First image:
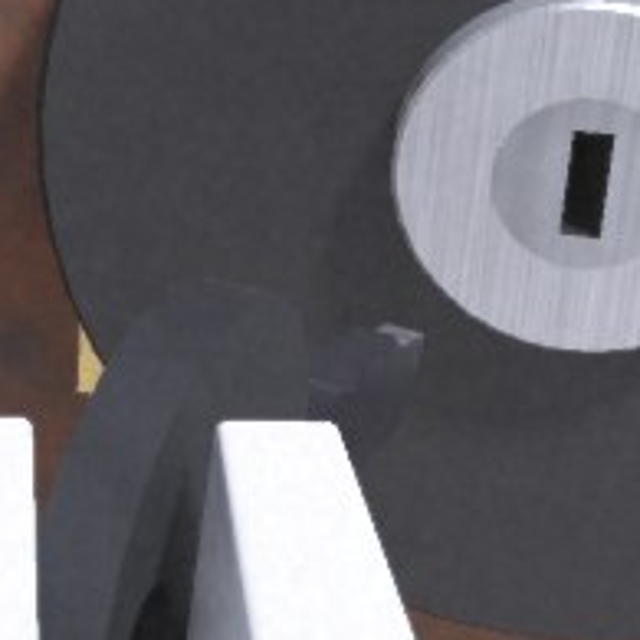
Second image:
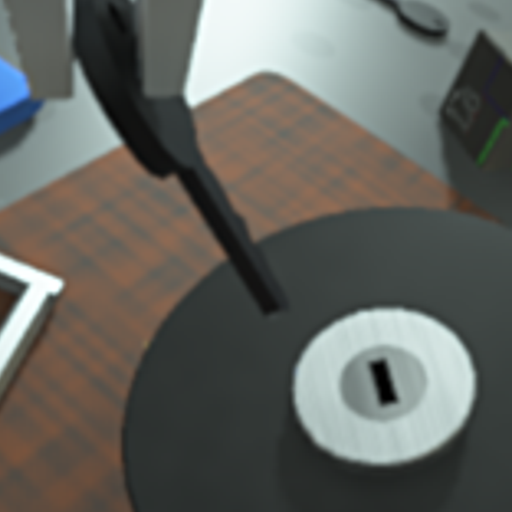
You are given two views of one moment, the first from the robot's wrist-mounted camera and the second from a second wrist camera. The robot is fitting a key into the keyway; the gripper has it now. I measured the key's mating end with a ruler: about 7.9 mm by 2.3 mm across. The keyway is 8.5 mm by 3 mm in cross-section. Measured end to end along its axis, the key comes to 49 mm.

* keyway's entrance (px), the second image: (383, 382)
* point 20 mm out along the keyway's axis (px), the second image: (378, 305)
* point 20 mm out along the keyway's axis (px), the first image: (615, 314)
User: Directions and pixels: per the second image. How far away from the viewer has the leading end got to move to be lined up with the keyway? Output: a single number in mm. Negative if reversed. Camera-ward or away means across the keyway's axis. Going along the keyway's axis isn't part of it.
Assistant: 2.4
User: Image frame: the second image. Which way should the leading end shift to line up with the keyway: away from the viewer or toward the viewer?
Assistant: away
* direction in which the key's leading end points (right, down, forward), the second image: [0.49, 0.77, 0.42]
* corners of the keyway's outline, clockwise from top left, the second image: (367, 362), (386, 357), (399, 402), (380, 407)
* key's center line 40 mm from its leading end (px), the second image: (123, 56)
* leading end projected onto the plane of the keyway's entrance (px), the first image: (406, 177)
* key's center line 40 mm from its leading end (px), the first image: (150, 580)
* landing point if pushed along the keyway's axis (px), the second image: (301, 407)
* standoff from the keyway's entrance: 25.8 mm
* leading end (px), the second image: (280, 309)
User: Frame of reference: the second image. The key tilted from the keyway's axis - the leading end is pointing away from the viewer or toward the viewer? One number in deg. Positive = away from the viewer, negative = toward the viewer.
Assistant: -12
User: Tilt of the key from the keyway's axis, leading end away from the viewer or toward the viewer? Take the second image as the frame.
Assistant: toward
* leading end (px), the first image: (402, 347)
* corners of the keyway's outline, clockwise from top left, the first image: (573, 129), (615, 134), (600, 238), (558, 233)
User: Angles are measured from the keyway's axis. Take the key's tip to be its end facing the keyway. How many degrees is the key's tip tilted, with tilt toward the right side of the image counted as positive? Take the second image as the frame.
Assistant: 16°
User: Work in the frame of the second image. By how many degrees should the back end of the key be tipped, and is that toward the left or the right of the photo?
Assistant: 16°, toward the right.
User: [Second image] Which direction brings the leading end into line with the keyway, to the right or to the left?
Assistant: right
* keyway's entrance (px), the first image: (586, 184)
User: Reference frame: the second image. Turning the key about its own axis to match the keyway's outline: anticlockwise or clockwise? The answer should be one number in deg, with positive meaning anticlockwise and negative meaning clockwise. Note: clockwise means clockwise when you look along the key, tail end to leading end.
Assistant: 2
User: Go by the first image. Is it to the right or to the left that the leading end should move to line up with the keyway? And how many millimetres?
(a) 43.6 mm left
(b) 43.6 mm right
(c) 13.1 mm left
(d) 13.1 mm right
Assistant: d
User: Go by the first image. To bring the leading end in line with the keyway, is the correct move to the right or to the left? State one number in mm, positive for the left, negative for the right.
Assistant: -13.1
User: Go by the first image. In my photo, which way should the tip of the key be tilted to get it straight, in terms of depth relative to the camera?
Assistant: Toward the camera
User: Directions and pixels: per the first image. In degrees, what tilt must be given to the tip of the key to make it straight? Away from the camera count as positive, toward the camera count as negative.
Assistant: -16°
